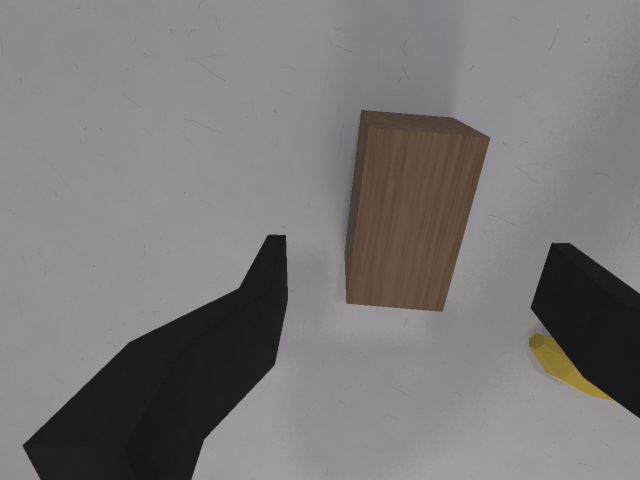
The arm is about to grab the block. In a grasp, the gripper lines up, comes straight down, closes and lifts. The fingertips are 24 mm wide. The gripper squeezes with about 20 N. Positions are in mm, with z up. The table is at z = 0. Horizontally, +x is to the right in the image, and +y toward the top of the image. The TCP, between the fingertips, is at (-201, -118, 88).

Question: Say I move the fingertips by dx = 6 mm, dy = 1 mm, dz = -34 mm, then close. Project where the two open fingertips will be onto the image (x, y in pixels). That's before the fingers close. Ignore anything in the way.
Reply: (313, 222) and (515, 228)

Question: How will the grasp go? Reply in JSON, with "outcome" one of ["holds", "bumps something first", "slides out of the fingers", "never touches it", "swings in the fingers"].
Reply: {"outcome": "never touches it"}
